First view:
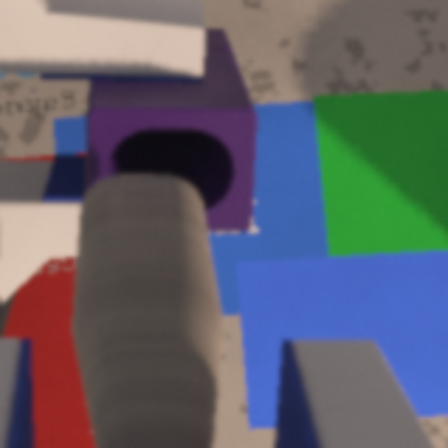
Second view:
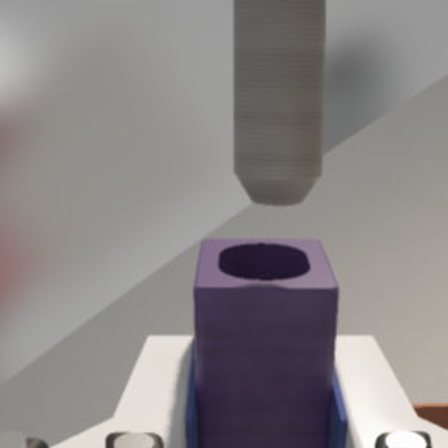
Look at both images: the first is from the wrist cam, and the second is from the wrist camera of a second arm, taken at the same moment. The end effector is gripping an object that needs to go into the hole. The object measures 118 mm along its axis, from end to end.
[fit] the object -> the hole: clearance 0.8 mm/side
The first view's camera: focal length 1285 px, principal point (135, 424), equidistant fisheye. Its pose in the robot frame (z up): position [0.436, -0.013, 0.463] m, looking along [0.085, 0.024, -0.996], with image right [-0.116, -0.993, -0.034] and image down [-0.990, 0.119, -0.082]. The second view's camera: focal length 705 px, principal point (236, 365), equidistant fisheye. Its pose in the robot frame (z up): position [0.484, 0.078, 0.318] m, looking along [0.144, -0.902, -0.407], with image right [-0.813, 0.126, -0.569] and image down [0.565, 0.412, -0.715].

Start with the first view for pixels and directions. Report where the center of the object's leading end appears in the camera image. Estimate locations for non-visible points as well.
(141, 205)

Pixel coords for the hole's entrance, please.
(171, 171)

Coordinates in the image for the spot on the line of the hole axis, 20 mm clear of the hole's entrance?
(177, 221)

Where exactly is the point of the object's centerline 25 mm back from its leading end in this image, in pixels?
(145, 278)

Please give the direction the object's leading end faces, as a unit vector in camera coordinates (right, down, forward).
[-0.01, -0.50, 0.87]

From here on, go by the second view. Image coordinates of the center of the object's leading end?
(276, 197)

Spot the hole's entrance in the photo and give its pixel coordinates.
(263, 260)

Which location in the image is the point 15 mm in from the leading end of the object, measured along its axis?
(277, 84)

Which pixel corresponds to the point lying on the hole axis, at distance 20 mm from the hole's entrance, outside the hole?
(265, 120)

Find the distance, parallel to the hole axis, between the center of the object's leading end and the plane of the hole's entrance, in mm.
10.1 mm

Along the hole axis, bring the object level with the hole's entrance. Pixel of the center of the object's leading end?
(275, 269)

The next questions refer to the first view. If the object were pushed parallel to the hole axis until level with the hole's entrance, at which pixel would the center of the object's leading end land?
(139, 180)

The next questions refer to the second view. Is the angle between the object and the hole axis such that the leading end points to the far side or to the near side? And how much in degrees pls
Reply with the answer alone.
0°

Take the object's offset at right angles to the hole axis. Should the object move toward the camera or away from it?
away

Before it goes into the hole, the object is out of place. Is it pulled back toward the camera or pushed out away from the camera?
Pulled back
